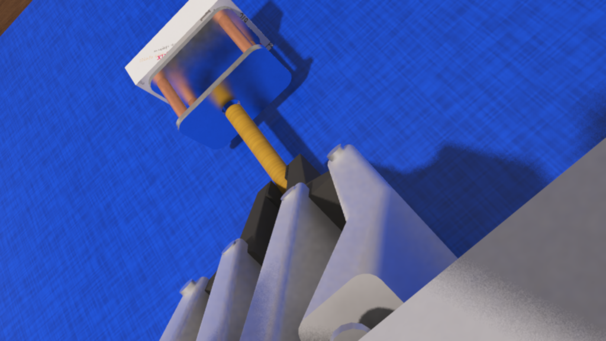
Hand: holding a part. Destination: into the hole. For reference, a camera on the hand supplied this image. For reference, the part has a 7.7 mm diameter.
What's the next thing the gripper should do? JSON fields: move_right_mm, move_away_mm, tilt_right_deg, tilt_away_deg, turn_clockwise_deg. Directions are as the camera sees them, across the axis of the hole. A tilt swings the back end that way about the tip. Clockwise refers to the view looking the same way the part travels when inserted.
{"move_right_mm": 0.0, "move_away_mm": 0.1, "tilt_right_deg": 0, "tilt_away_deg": 0, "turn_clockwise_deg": 0}
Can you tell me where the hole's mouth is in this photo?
[231, 107]
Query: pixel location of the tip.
[233, 110]
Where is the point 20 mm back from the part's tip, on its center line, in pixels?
[257, 142]
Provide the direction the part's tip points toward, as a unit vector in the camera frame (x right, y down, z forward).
[-0.54, -0.70, 0.47]
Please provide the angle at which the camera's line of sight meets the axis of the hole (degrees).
51
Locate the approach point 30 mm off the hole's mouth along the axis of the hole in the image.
[268, 157]
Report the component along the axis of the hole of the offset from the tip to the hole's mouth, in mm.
2
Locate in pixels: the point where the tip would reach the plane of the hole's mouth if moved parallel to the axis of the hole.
[231, 107]
